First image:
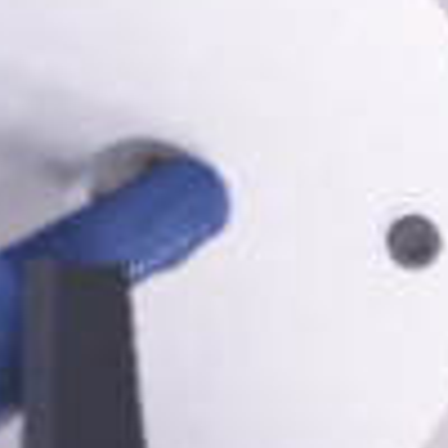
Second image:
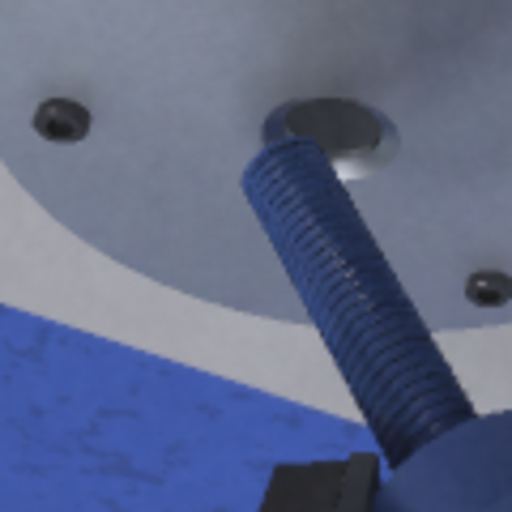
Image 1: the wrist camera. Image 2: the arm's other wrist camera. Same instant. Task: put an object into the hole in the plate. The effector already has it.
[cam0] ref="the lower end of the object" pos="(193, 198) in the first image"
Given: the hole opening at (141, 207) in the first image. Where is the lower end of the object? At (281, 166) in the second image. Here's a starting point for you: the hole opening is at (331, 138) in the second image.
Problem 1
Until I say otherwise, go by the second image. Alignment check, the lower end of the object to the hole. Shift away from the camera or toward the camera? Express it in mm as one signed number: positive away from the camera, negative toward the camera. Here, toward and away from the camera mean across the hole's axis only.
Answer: -2.4
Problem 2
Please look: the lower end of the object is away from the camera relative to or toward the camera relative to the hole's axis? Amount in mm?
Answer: 2.4 mm away
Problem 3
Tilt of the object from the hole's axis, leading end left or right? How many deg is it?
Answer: 30° left
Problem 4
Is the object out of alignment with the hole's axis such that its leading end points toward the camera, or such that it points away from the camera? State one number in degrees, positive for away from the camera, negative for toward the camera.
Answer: 9
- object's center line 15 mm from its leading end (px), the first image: (101, 250)
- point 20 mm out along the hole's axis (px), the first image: (143, 284)
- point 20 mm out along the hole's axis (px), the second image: (299, 334)
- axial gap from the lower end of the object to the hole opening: 2.0 mm
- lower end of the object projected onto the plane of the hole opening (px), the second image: (284, 148)
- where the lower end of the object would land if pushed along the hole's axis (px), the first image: (193, 191)
